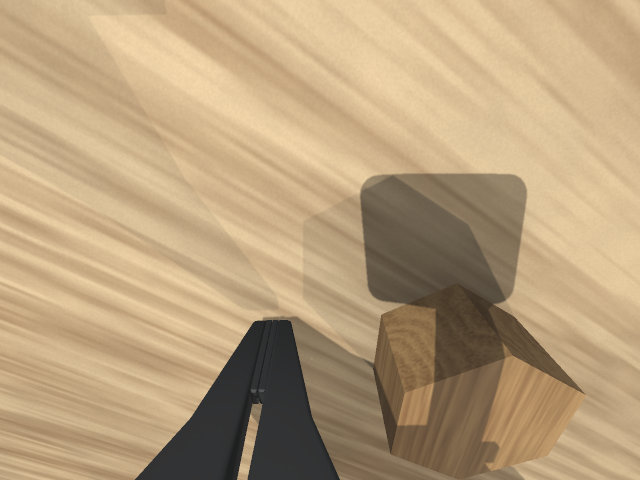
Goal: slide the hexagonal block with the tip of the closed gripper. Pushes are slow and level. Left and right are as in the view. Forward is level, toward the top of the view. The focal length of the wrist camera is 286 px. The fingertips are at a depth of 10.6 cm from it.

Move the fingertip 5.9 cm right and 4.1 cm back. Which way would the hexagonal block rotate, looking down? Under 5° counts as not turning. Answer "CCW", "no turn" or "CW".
CCW
